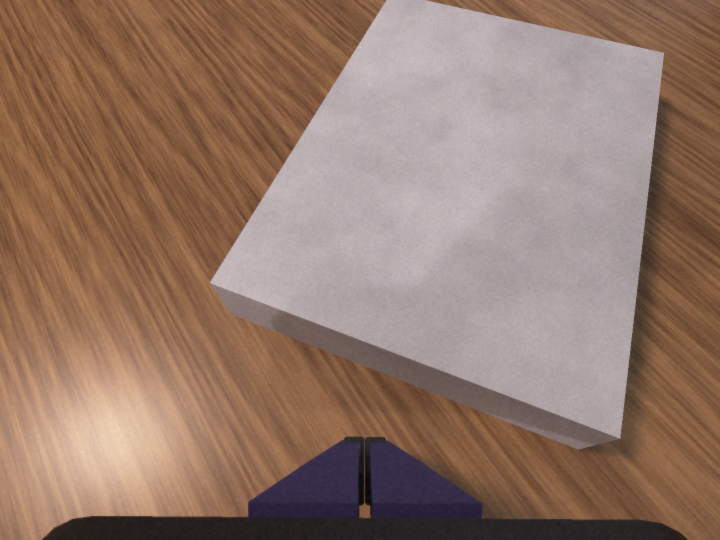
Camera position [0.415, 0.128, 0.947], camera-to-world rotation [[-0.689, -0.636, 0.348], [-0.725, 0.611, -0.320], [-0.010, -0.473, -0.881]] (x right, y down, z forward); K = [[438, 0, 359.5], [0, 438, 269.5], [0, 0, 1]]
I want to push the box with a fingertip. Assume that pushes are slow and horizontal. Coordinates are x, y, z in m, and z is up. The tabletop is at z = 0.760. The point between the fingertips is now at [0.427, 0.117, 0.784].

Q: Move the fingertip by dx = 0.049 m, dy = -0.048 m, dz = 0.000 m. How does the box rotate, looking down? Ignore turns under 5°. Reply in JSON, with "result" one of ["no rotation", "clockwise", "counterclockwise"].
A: {"result": "clockwise"}

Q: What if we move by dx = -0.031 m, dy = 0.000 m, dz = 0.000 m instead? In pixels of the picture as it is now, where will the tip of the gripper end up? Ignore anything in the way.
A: [431, 525]
